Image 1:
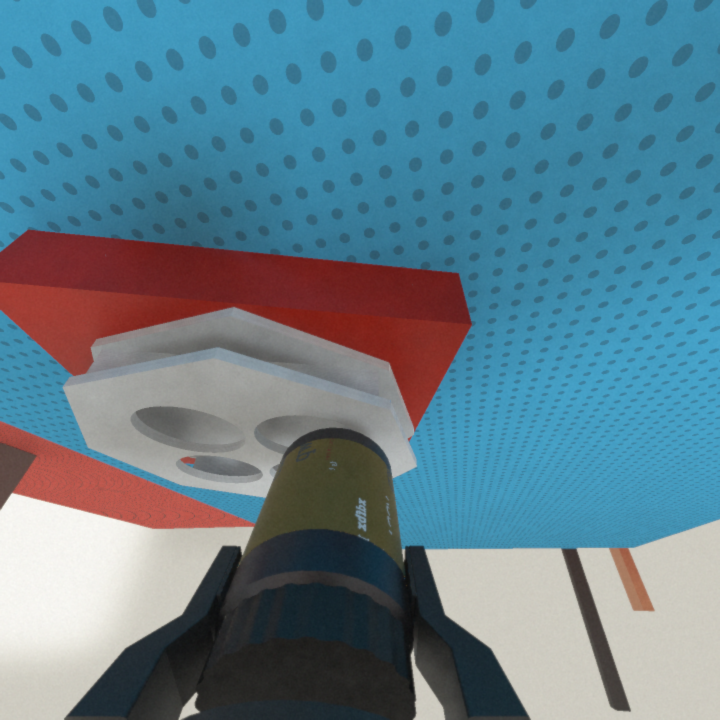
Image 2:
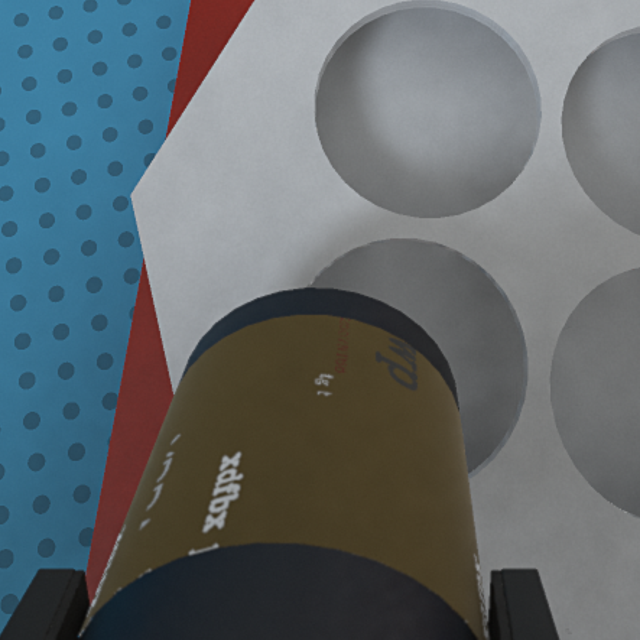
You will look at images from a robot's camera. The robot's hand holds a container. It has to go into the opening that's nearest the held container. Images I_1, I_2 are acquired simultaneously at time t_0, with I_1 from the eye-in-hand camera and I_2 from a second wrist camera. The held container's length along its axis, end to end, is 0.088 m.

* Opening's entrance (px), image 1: [307, 439]
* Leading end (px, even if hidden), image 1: [335, 474]
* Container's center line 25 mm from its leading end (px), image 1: [331, 512]
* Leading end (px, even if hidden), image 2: [319, 403]
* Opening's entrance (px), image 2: [404, 362]
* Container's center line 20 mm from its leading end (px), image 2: [310, 476]
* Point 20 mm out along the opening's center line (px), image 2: [408, 366]
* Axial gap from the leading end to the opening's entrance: 22 mm
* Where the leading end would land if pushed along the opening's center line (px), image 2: [325, 395]
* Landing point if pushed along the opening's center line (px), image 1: [338, 435]
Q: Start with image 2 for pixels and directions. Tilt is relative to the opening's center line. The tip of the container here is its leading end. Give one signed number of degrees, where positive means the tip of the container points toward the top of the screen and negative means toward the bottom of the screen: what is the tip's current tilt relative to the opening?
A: 34
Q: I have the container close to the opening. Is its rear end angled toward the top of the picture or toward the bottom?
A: Bottom
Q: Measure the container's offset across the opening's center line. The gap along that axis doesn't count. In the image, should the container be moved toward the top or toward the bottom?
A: Top
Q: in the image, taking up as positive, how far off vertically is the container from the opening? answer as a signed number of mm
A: -7 mm
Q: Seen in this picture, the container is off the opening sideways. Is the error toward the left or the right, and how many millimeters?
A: Toward the left, 18 mm
